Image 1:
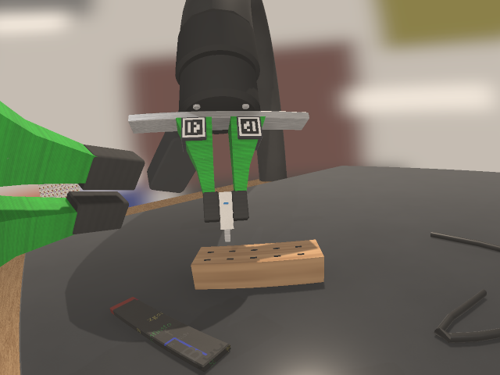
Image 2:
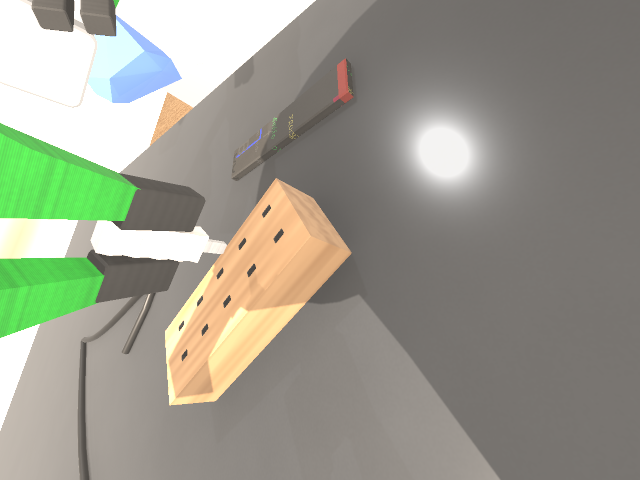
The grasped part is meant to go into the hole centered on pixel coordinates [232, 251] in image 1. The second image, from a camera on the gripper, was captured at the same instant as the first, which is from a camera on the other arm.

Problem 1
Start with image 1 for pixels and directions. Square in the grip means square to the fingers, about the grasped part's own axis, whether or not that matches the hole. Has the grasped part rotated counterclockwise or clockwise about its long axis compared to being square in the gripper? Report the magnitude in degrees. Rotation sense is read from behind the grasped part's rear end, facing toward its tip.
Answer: Hard to tell from this view: probably between 14.0° clockwise and 16.0° counterclockwise. I'd look again from closer, or from another side.
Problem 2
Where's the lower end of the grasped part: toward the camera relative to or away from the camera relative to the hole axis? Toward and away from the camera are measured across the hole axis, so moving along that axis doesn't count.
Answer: toward
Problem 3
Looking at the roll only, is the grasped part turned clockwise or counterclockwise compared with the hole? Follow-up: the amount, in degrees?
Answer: Hard to tell from this view: somewhere between 11.0° clockwise and 19.0° counterclockwise. A closer look or another angle would help.
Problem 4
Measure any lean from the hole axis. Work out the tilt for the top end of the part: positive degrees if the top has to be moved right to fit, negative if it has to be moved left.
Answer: -2.8°
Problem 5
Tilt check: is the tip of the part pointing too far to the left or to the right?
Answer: left
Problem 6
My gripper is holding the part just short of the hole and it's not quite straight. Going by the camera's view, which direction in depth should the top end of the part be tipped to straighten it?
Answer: Toward the camera
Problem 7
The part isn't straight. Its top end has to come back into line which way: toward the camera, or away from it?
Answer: toward
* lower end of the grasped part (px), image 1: [227, 241]
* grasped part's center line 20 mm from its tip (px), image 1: [225, 211]
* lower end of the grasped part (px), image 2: [224, 248]
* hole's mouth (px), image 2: [251, 270]
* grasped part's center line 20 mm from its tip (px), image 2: [156, 239]
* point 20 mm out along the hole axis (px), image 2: [189, 254]
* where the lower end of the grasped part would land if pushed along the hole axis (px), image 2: [249, 255]
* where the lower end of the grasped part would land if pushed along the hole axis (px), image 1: [229, 254]
